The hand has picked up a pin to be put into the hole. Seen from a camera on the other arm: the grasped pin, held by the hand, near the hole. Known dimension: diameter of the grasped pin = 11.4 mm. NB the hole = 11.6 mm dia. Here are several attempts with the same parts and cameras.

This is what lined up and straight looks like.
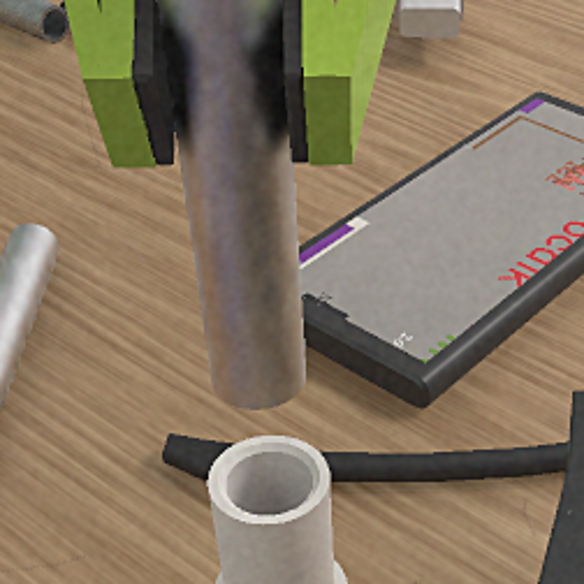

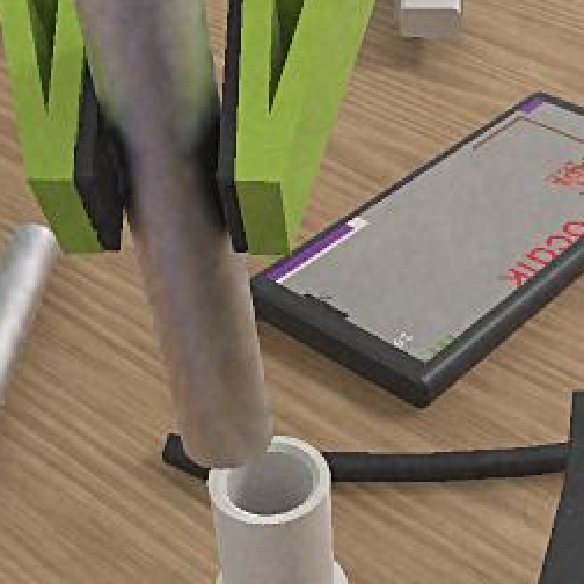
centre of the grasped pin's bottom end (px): (228, 436)
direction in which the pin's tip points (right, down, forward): [0.03, 0.69, 0.72]

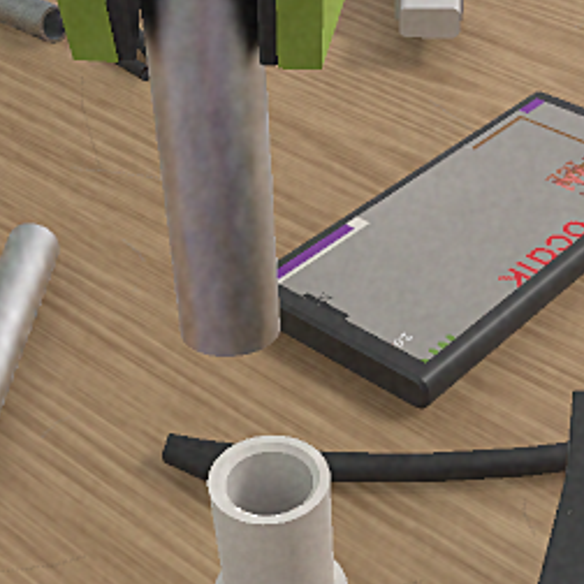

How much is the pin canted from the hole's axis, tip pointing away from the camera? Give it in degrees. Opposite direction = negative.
-7
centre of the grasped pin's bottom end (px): (230, 329)
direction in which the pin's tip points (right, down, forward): [-0.02, 0.78, 0.62]

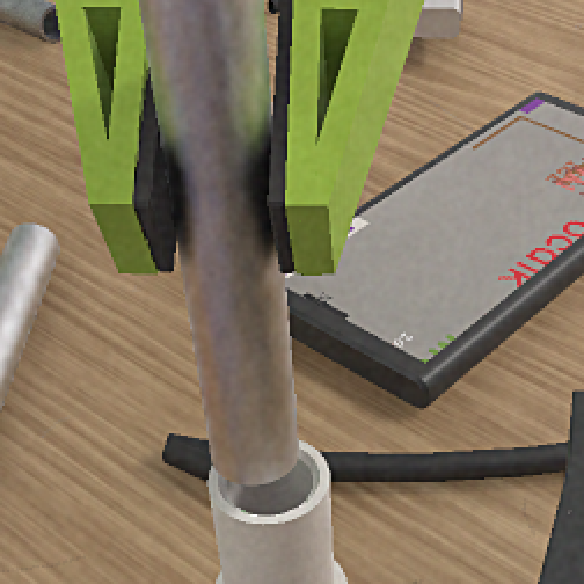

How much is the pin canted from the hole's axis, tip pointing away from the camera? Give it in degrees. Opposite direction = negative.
-1
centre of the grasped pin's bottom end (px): (255, 453)
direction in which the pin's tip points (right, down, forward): [0.00, 0.71, 0.70]

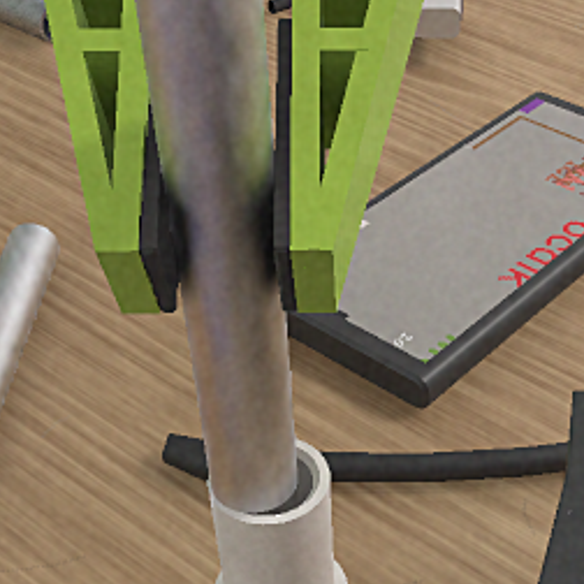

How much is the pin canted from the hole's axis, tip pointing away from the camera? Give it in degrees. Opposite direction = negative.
0
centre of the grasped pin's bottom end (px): (254, 480)
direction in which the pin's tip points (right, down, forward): [-0.01, 0.70, 0.72]

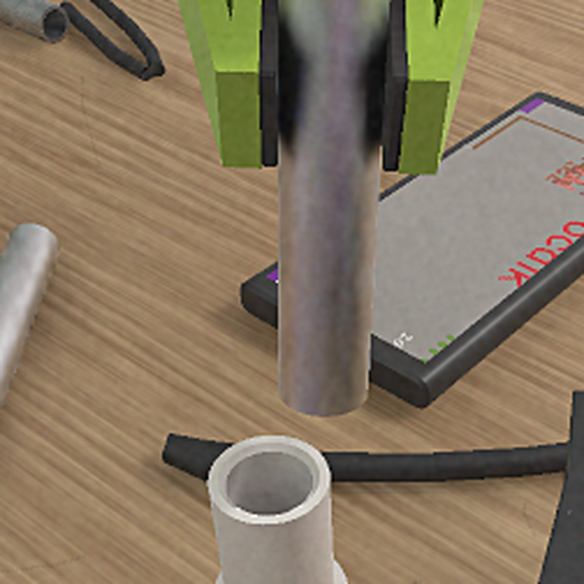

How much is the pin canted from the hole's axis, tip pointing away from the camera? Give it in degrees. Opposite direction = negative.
-9
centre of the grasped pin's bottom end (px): (323, 391)
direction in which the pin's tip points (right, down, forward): [-0.06, 0.81, 0.59]

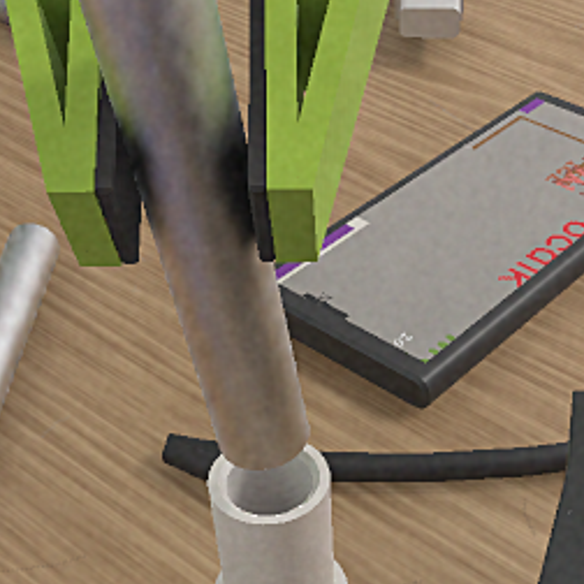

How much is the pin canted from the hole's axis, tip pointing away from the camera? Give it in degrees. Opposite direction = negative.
2
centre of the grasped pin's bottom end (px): (264, 435)
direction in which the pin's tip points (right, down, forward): [0.09, 0.65, 0.75]

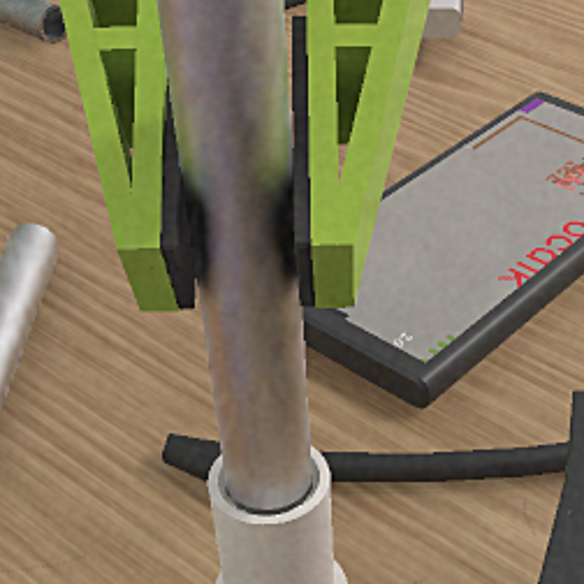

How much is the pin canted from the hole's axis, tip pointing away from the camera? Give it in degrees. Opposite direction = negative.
0
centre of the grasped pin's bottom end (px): (269, 477)
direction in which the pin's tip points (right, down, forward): [-0.01, 0.70, 0.72]
